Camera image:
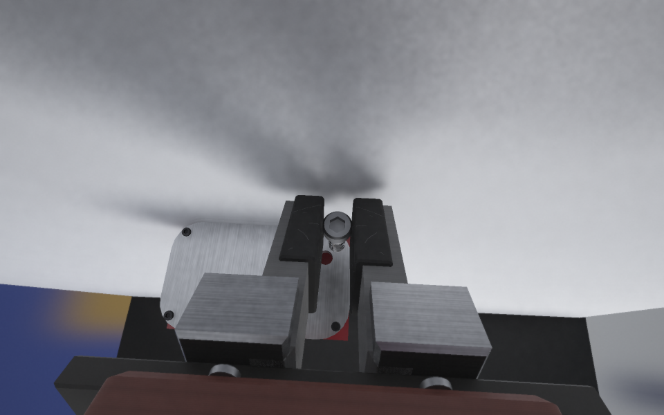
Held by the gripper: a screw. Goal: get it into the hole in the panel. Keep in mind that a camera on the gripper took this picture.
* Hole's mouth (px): (325, 257)
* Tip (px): (336, 244)
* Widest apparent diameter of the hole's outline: 14 px
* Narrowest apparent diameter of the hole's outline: 14 px
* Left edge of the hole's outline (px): (318, 257)
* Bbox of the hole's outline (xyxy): [318, 250, 332, 264]
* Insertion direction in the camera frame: [0.00, 0.32, 0.95]
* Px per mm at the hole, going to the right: 2.2
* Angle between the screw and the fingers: 55°
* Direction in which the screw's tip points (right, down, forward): [0.01, 0.39, 0.92]
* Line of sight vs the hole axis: 10°
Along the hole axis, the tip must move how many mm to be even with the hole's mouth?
Hard to tell from nearly end-on: about 26 to 42 mm. A side view would help.
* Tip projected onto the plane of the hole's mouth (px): (336, 258)
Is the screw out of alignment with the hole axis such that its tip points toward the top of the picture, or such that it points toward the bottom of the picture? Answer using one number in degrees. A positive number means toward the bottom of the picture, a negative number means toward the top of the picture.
4
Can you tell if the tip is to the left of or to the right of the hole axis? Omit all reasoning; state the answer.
Right
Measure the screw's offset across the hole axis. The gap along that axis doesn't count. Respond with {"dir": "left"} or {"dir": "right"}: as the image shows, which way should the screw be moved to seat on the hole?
{"dir": "left"}
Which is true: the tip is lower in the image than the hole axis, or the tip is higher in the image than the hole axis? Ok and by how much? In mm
0.4 mm lower
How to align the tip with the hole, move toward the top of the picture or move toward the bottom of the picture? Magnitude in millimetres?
0.4 mm up
